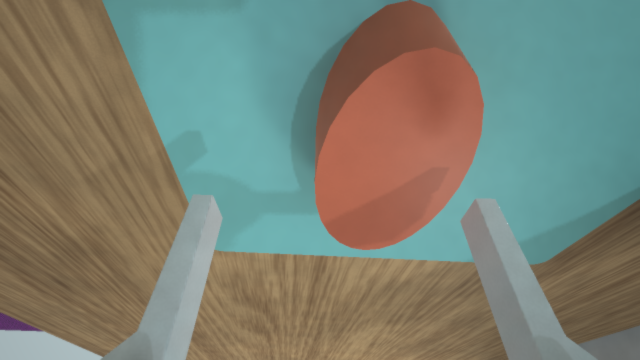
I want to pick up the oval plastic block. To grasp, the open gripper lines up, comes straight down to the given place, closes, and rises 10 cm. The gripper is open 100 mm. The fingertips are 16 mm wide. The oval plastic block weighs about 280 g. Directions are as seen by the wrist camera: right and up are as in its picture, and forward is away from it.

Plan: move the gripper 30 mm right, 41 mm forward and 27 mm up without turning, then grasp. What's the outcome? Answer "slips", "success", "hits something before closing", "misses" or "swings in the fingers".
success

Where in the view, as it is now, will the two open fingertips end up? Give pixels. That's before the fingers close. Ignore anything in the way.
(299, 150) and (484, 152)
